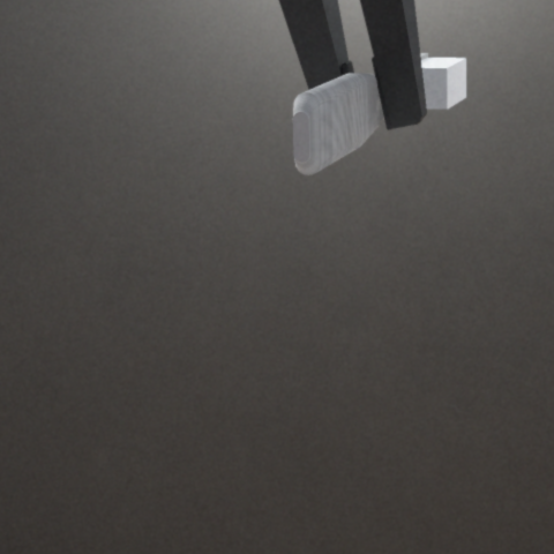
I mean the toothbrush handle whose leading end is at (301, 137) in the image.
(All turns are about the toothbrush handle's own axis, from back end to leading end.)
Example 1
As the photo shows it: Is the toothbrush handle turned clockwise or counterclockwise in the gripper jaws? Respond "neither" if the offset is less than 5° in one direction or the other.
clockwise

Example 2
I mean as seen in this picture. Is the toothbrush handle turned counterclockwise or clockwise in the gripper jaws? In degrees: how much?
clockwise, 11°

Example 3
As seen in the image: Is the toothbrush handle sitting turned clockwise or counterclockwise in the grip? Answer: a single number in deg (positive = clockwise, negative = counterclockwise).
11
